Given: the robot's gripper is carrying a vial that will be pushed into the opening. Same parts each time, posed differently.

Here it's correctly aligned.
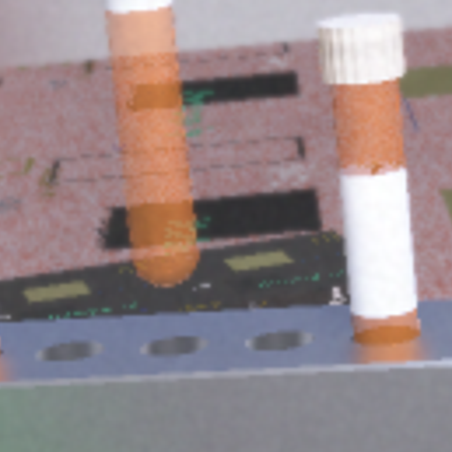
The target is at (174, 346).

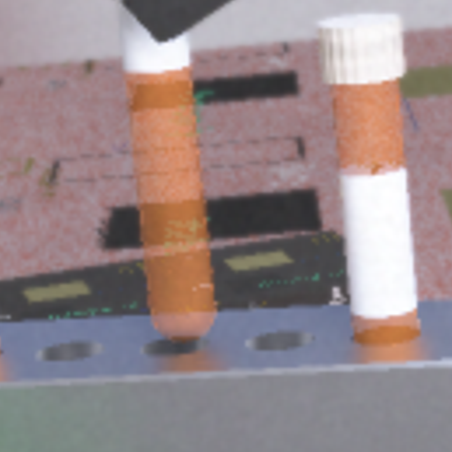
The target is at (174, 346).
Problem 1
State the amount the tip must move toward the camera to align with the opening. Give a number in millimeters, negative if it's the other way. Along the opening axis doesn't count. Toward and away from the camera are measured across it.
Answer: +1.7
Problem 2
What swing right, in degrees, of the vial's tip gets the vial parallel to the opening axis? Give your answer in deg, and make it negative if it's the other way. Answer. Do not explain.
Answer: 0
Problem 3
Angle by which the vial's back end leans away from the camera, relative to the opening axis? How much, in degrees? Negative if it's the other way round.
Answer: 0
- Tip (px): (186, 340)
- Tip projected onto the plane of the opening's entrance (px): (186, 341)
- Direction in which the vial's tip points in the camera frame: [0.08, 0.97, 0.22]

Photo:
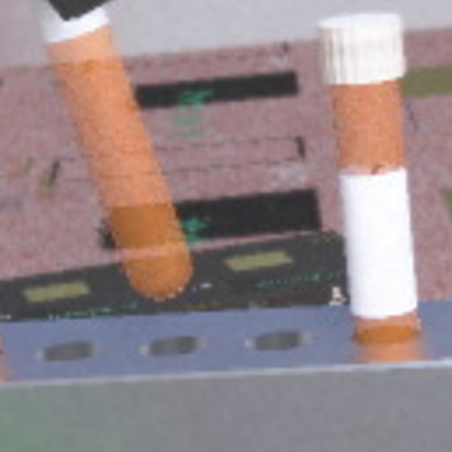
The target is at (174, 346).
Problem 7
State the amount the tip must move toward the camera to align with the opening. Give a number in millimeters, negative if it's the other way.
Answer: +0.1
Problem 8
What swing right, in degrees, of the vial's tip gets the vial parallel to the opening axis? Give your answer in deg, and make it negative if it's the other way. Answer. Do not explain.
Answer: -13
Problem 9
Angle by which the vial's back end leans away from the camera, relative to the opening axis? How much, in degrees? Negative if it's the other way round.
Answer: 0
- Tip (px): (169, 295)
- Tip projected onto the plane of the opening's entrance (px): (174, 345)
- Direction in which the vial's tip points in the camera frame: [0.30, 0.92, 0.24]

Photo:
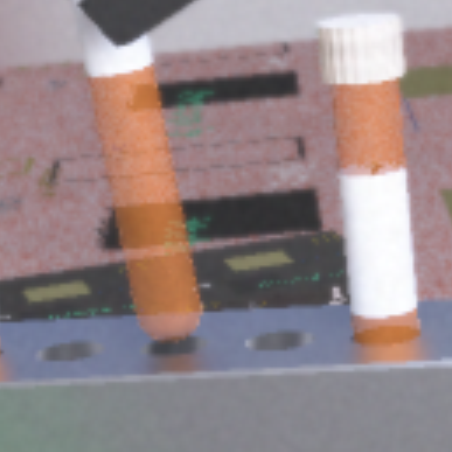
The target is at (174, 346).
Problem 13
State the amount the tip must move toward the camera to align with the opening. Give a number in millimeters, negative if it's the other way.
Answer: +0.1
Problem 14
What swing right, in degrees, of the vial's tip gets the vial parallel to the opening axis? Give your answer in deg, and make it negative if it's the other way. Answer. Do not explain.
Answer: -5
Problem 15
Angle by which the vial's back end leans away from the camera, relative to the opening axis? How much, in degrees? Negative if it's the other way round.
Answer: 0
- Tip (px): (174, 340)
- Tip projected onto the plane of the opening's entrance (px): (175, 345)
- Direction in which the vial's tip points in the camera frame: [0.16, 0.96, 0.23]

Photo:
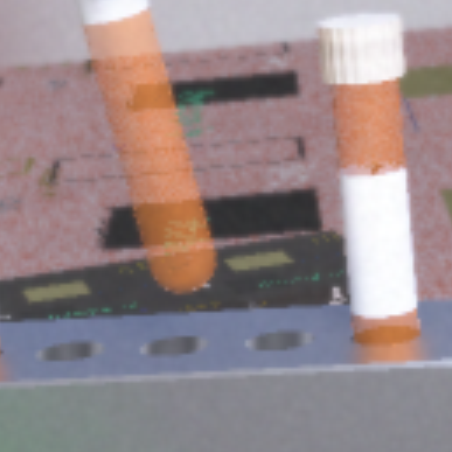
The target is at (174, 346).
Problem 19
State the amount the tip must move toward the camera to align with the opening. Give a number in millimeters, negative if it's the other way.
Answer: -7.4
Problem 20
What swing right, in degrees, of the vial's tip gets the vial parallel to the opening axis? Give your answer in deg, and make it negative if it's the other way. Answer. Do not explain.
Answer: -9
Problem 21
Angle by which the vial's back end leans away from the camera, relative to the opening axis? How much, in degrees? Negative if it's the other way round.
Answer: -1
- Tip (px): (190, 290)
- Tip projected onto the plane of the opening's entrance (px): (197, 357)
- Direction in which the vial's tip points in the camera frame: [0.23, 0.94, 0.25]

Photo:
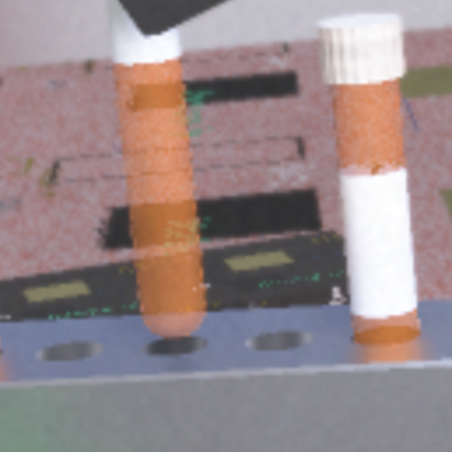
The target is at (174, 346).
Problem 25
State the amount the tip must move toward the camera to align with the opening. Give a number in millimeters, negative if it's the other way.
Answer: -3.6
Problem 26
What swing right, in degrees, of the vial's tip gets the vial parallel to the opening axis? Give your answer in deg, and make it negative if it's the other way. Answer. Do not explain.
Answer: 0
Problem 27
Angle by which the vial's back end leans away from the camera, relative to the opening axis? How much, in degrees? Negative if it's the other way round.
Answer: 0
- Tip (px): (176, 336)
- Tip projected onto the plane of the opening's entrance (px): (178, 352)
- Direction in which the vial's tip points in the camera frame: [0.08, 0.97, 0.22]
